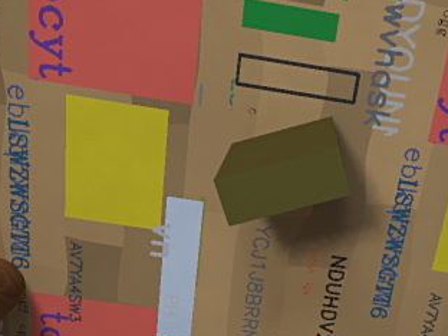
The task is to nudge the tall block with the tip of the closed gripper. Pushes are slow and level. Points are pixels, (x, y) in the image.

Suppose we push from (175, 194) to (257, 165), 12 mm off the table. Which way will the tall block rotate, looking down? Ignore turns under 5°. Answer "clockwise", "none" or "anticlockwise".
none
